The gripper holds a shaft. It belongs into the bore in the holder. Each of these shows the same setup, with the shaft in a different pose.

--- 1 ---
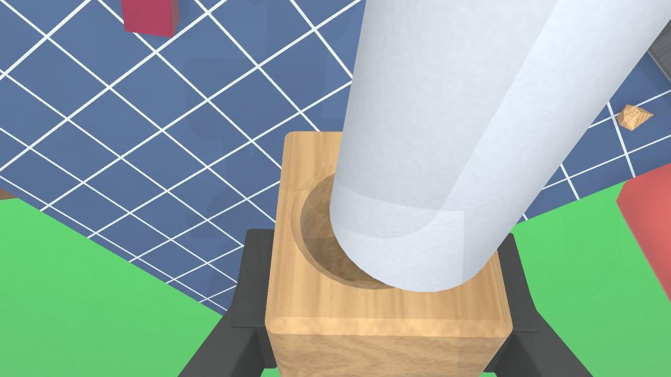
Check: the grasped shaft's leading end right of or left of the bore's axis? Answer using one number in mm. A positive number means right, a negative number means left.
8.0
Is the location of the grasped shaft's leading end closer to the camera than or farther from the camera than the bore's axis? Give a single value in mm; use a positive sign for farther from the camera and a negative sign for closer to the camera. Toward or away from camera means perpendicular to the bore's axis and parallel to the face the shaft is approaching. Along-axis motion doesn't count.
-11.2
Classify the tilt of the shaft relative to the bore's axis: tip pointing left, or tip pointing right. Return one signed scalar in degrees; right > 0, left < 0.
-7
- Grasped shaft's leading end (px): (412,214)
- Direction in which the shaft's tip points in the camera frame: [-0.11, 0.59, 0.80]
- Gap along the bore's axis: 18.5 mm

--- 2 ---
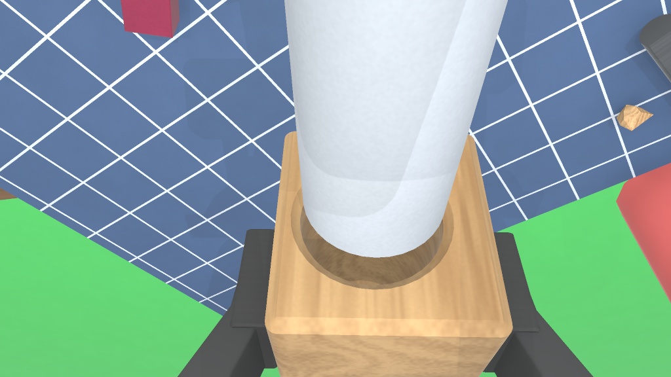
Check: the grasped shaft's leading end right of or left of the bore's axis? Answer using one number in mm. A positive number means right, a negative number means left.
0.0
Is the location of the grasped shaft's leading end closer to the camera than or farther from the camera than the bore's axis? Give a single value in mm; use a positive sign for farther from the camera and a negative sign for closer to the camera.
0.0
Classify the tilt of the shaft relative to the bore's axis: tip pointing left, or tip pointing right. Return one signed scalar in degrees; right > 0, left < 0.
0
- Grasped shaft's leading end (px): (373,195)
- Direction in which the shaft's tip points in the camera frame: [0.00, 0.61, 0.79]
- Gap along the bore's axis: 7.5 mm

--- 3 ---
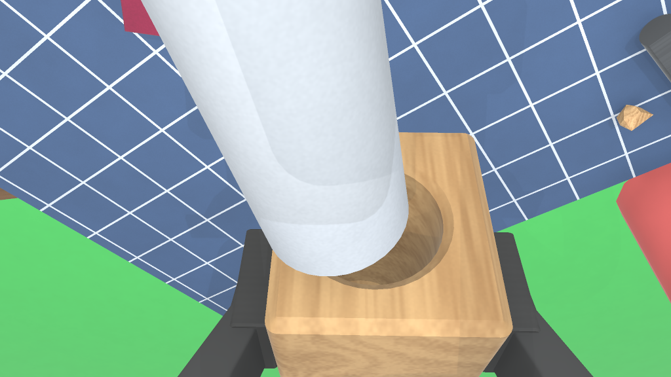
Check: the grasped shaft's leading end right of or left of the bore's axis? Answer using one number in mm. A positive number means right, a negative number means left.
-7.9
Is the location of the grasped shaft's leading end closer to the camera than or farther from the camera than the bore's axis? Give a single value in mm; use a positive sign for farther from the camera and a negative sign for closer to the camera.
-4.7
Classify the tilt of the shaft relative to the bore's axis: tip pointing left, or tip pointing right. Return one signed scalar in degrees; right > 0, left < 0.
11
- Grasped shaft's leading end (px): (335,212)
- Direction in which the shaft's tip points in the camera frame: [0.19, 0.63, 0.75]
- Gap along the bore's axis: 7.0 mm
